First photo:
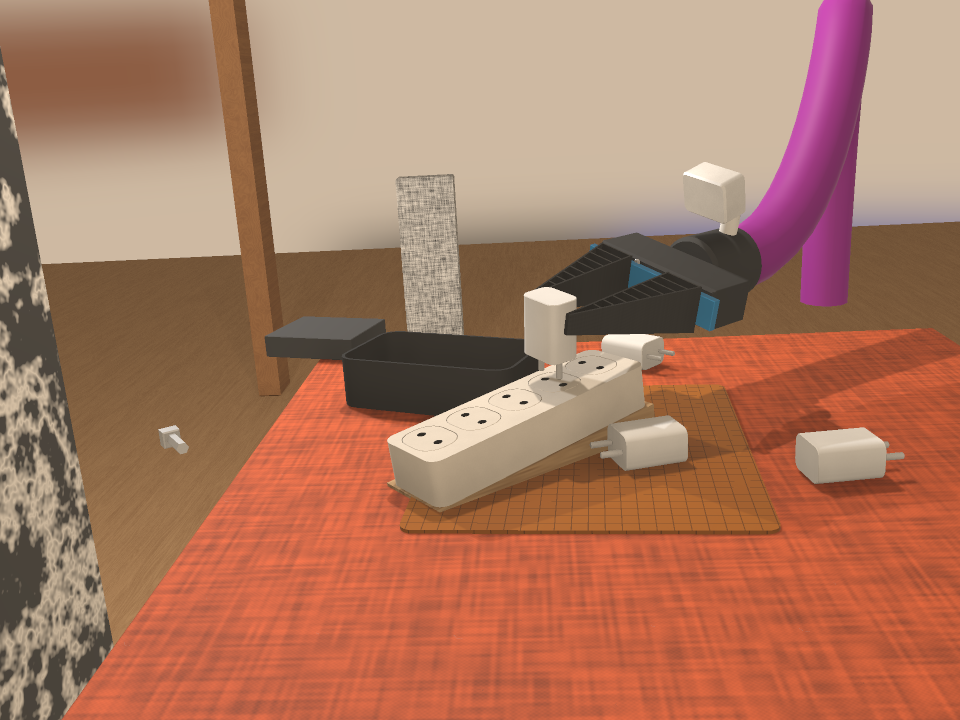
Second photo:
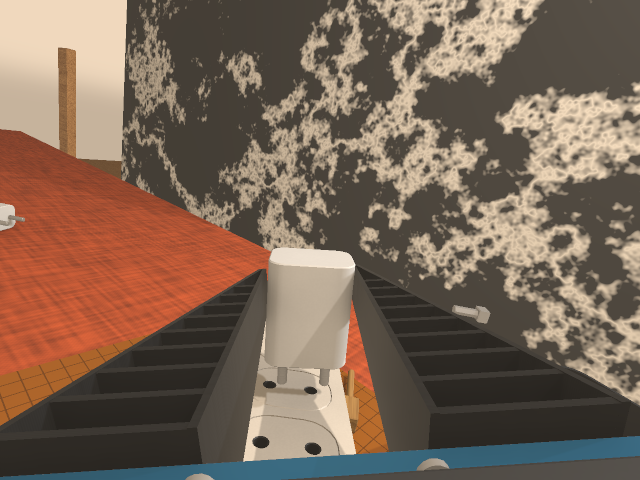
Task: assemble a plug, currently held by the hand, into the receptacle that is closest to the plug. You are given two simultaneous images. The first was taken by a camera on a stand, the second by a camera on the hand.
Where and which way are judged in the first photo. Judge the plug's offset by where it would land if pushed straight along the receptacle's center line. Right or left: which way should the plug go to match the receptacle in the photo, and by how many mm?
Right, 1.9 mm
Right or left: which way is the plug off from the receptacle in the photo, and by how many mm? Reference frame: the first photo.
Left, 1.9 mm
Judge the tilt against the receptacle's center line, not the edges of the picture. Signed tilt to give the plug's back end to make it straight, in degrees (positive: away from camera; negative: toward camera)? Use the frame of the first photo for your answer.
+3.1°
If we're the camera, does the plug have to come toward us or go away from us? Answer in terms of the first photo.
toward us
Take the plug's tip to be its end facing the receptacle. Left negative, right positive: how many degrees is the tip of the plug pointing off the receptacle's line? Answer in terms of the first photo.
-6.5°
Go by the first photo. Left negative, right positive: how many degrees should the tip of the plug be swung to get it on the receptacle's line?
6.5°
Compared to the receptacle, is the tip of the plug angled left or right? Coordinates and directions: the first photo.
Left.
